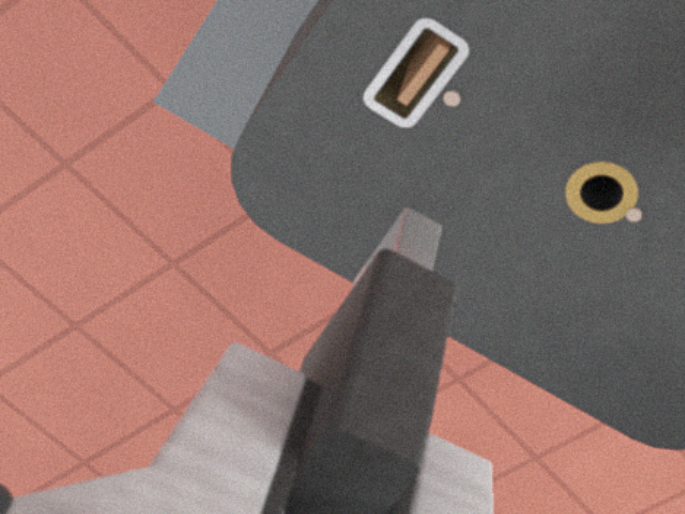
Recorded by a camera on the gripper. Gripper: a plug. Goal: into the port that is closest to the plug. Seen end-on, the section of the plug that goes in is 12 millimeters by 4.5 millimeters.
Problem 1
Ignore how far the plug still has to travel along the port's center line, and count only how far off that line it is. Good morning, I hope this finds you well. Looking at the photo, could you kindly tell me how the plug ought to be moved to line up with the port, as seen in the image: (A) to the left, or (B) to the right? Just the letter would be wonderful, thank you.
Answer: A
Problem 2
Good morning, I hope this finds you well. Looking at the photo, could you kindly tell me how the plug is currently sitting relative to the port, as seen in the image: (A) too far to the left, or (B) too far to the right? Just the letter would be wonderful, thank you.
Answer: B
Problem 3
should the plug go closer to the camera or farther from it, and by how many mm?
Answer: closer to the camera, 8.7 mm
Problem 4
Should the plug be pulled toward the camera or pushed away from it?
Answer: pulled
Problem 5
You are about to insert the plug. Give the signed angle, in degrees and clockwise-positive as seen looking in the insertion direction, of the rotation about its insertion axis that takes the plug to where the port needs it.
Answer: +3.1°
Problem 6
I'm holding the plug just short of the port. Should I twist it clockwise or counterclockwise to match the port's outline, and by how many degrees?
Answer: Clockwise, 3.1 degrees.
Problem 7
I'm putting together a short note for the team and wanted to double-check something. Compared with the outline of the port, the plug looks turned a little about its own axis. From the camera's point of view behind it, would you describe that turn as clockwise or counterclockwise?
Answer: Counterclockwise
